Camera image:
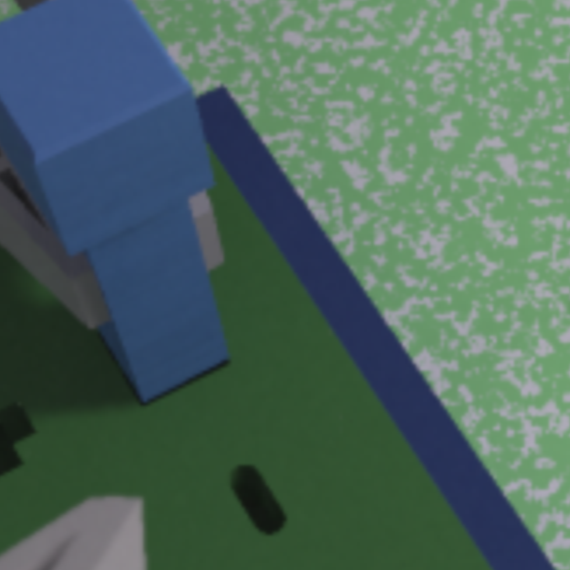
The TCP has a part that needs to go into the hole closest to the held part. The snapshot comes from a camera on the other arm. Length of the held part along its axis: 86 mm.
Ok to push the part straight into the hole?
Yes. It's lined up and straight, so push it straight in.

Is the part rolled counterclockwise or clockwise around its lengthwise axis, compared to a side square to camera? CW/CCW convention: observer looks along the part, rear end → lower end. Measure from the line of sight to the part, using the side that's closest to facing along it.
counterclockwise
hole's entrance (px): (163,348)
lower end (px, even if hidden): (165,347)
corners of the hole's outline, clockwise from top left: (97,334), (185,291), (230,363), (142,408)
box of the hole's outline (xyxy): [97, 291, 230, 408]
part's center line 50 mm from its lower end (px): (117,201)
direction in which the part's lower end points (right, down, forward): [-0.02, 0.39, 0.92]
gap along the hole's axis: 0.3 mm
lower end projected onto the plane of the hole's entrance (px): (165,347)
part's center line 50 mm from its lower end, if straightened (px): (117,197)
